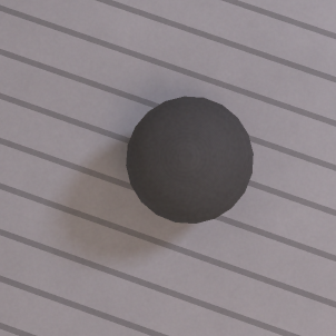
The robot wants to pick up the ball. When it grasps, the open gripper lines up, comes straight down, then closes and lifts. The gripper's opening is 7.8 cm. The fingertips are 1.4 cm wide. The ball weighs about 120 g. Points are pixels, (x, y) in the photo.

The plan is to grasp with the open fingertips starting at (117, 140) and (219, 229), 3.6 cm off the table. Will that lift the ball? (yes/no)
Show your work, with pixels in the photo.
Way in: clear.
The fingers overlap it by 3.4 cm from their tips.
Width at the pads: 6.8 cm
Once gripped, the pads press on it about 20° from head-on.
Weight: about 120 g
Center of mass: (190, 159), 1.9 cm horizontally from the middle of where it's gripped
The pads can hold that.
Answer: yes
